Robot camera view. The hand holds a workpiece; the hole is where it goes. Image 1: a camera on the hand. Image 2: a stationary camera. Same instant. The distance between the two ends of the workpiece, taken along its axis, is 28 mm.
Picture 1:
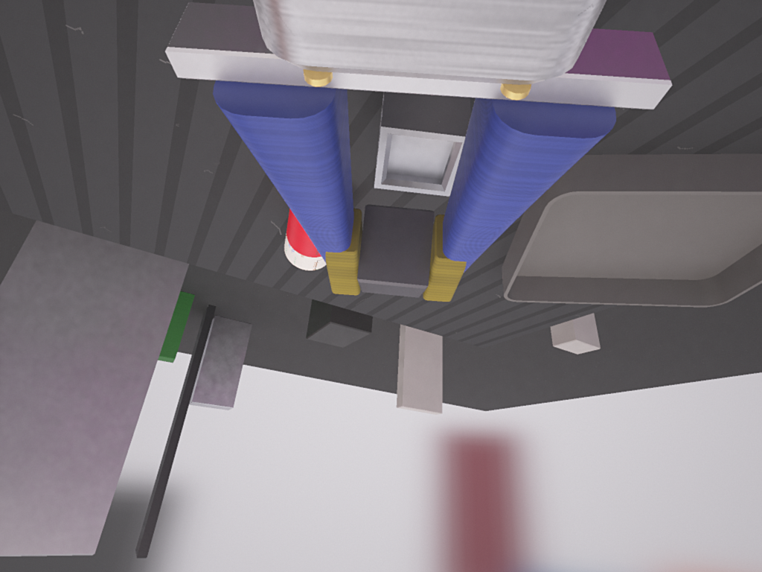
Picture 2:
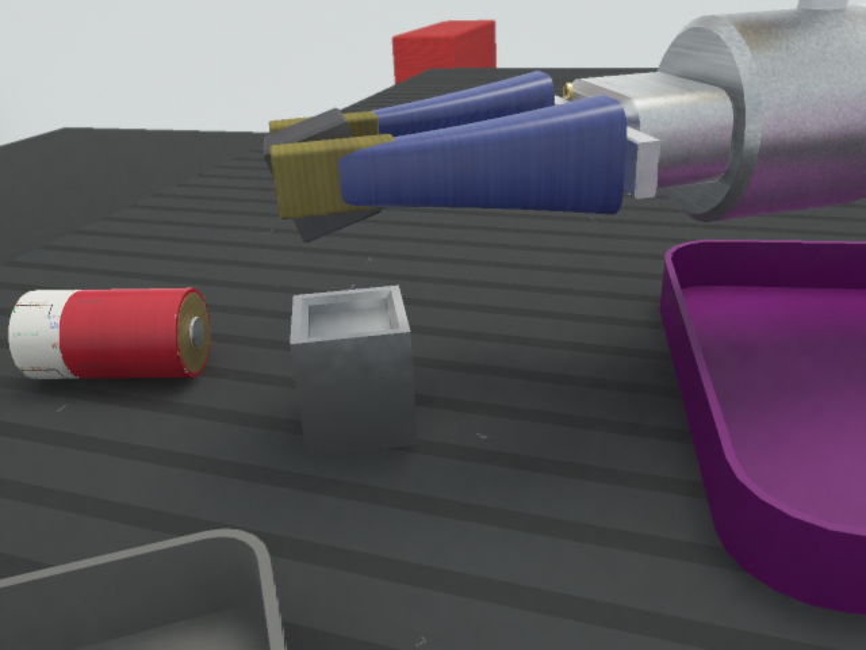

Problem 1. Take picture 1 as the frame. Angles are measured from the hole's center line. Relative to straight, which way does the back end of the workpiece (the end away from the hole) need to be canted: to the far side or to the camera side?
Camera side
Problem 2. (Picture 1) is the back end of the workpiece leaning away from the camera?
yes
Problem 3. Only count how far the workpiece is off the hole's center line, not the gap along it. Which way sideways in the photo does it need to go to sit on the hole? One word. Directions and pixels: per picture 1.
right
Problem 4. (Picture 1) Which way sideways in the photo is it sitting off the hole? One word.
left
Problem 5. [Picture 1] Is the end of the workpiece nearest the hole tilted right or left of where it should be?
right
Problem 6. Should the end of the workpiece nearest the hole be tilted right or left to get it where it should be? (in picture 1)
left
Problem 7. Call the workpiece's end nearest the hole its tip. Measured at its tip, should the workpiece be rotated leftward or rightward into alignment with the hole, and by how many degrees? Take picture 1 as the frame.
Leftward, 3°
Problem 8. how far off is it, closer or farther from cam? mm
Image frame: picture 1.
closer, 1.5 mm
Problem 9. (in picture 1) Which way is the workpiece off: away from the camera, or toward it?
toward
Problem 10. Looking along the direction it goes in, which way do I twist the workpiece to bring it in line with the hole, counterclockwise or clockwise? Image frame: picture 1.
Twist it 4° clockwise.
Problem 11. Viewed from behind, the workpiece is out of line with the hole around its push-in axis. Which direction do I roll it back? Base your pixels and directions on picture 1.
Clockwise
